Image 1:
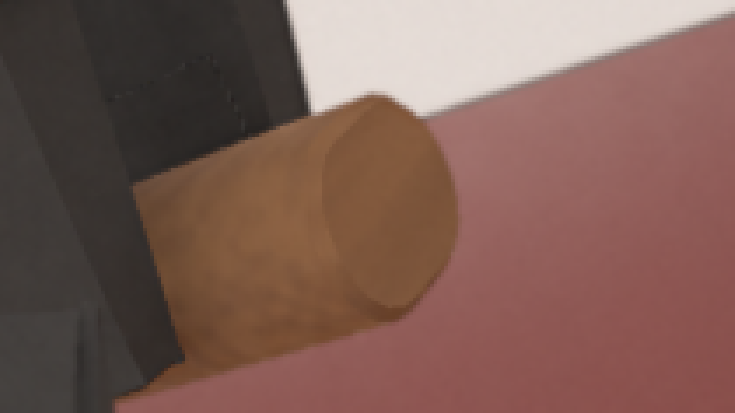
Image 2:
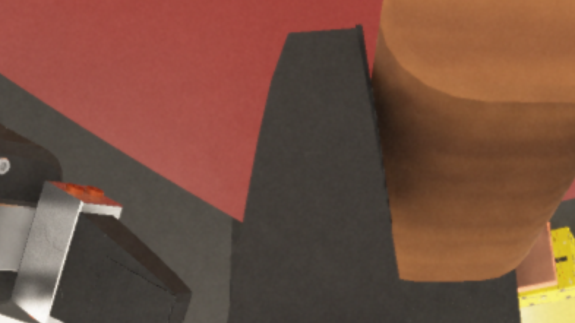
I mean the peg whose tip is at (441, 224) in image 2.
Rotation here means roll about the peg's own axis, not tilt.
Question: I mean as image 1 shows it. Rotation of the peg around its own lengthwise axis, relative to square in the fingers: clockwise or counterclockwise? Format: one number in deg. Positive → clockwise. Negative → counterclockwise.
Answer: -4.9
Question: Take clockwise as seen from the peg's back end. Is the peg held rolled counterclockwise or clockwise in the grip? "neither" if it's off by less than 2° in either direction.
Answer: clockwise
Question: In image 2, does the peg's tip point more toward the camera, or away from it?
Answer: away
